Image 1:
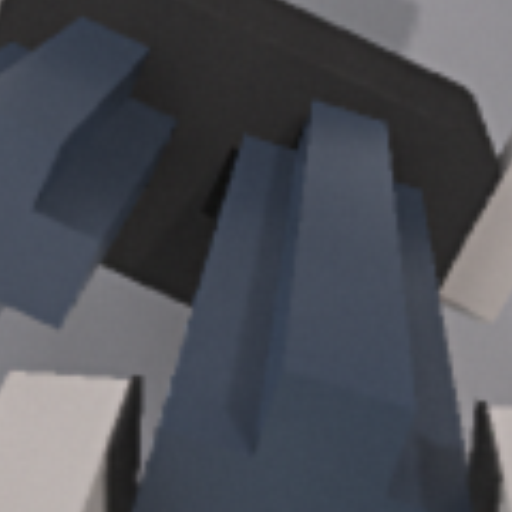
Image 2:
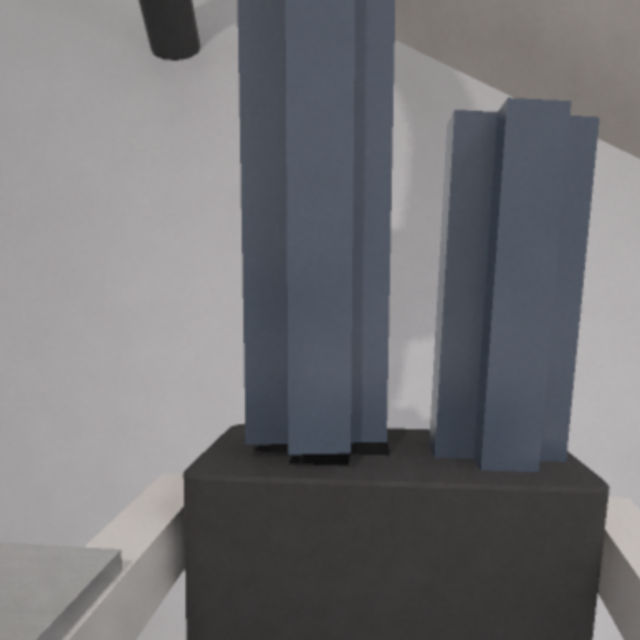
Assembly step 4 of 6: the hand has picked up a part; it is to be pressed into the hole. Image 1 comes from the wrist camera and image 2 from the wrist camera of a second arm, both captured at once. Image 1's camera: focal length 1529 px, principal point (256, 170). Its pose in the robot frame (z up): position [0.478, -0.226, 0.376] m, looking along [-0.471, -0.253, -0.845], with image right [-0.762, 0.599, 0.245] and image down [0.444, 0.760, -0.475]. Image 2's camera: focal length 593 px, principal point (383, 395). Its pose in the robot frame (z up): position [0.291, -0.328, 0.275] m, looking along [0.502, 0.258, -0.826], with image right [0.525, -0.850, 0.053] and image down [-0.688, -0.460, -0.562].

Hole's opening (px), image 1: (299, 218)
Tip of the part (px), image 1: (321, 197)
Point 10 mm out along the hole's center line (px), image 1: (296, 233)
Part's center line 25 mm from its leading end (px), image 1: (318, 239)
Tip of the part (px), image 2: (316, 436)
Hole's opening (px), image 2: (324, 446)
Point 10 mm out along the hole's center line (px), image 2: (325, 407)
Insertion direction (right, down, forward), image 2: [-0.04, 0.98, 0.17]
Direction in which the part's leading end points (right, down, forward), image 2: [-0.02, 0.99, 0.15]
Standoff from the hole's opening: 3.9 mm
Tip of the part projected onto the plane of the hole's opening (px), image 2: (315, 452)
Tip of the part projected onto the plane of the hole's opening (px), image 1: (322, 191)
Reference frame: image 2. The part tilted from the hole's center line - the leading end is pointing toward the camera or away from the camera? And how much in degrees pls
1 degree toward
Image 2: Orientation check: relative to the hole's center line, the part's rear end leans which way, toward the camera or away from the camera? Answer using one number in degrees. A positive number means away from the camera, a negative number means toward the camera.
1
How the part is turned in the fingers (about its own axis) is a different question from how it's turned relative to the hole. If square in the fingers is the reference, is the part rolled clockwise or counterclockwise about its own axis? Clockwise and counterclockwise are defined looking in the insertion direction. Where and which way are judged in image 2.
Clockwise
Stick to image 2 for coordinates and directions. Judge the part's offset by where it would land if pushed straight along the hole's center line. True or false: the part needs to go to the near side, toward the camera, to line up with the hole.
False
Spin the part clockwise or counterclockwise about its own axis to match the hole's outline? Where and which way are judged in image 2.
Clockwise
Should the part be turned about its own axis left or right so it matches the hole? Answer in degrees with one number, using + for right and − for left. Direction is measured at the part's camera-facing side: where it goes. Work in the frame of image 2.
-8
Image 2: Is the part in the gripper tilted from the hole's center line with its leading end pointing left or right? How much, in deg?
1 degree right
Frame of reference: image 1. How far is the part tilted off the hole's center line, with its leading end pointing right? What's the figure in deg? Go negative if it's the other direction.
-1
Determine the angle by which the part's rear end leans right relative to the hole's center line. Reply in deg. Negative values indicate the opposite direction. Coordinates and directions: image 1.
1
